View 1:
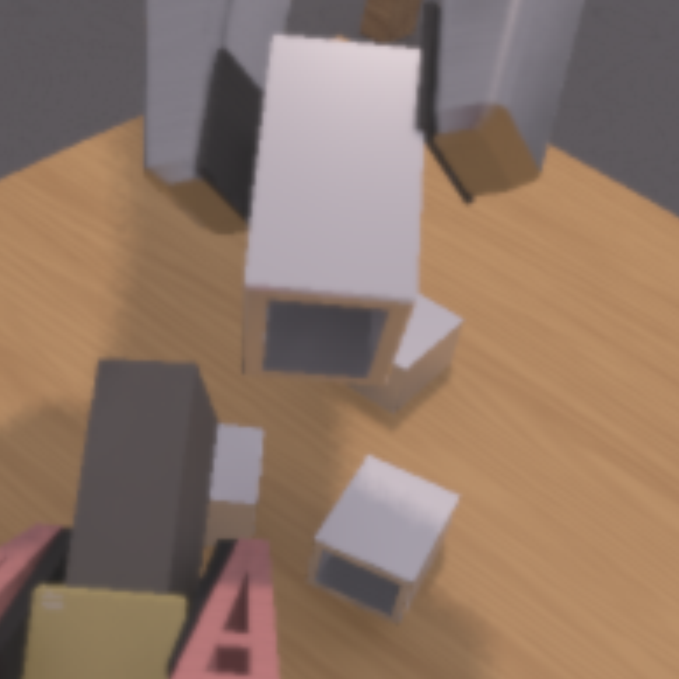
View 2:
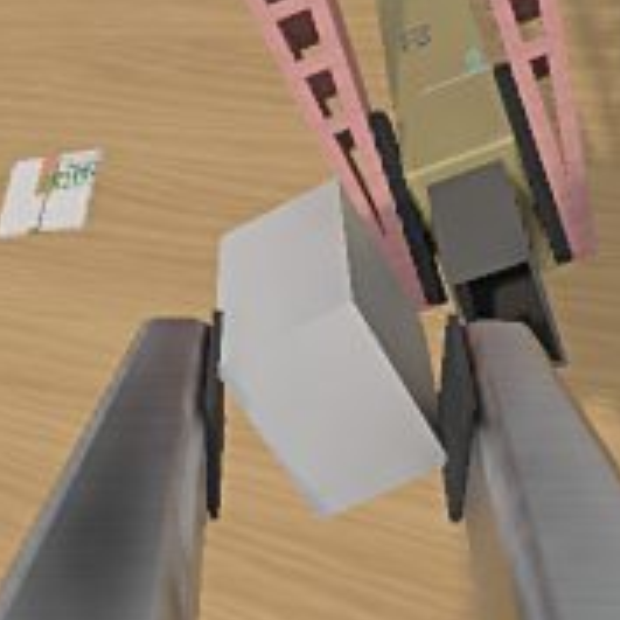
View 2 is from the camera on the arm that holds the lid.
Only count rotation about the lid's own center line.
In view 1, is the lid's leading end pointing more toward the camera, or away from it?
Toward
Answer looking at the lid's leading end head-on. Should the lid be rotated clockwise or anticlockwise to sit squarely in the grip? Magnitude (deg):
30° anticlockwise
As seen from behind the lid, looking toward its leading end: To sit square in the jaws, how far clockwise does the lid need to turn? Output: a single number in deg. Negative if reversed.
30
